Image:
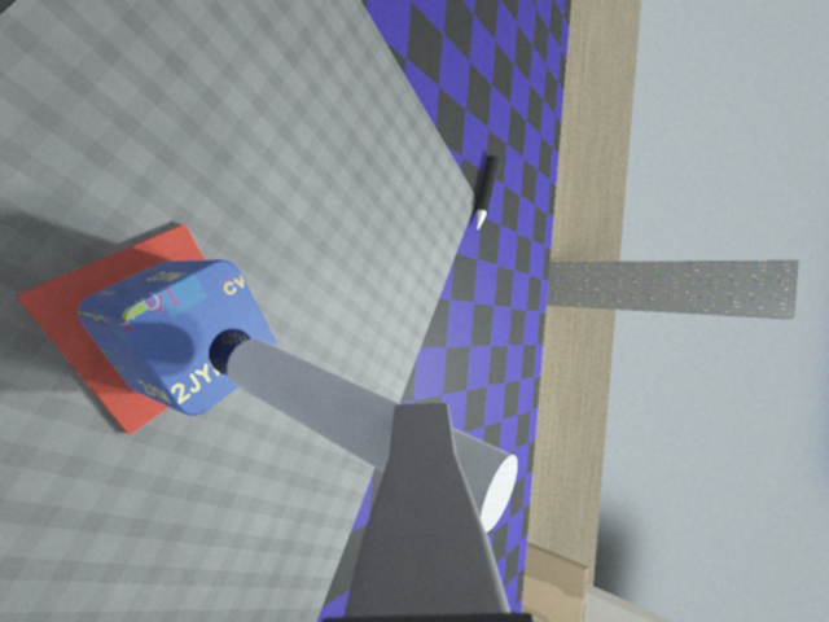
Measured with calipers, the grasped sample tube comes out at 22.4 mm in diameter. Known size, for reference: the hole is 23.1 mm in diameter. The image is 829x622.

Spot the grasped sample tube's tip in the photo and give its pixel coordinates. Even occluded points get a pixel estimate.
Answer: x=249, y=362
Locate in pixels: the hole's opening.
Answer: x=231, y=351
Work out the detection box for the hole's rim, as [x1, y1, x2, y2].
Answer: [208, 328, 253, 375]
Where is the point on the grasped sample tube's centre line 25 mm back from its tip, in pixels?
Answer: x=284, y=380
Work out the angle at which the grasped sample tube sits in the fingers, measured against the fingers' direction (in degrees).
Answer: 53
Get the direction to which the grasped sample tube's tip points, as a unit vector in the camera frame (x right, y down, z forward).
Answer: [-0.80, -0.24, 0.55]
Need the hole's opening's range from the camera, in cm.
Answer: 22.7 cm
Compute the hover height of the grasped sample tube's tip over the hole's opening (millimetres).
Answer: 23.6
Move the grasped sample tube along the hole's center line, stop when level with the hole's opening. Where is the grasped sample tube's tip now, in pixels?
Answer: x=222, y=355
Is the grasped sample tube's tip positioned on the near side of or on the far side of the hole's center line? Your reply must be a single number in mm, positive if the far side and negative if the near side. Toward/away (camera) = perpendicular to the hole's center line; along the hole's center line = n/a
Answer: -4.1
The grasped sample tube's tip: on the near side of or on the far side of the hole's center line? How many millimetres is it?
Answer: 4.1 mm to the near side
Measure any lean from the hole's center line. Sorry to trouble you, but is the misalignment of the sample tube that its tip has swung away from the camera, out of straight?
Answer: No
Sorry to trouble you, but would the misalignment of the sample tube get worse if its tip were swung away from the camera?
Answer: No
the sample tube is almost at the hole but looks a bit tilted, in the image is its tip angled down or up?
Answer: its tip is angled up.
